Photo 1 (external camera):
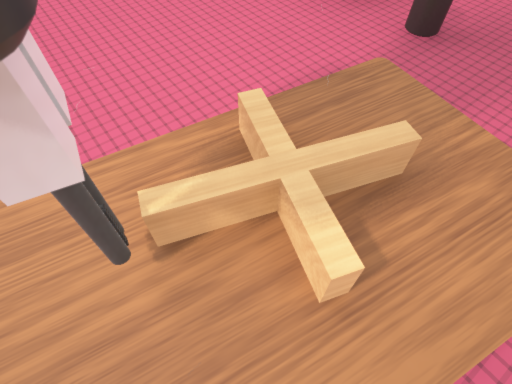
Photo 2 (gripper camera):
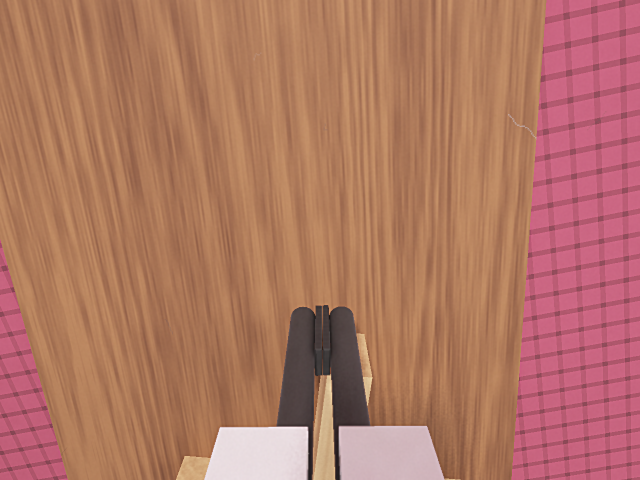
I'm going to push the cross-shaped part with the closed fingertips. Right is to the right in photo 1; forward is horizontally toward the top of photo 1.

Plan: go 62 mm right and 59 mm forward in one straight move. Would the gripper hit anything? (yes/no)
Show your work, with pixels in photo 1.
Path of the gripper's tip: (118, 245) to (243, 158)
Height above the table: 19 mm to 19 mm
After 12 mm, a finger hits the cross-shaped part at (148, 230).
Answer: yes
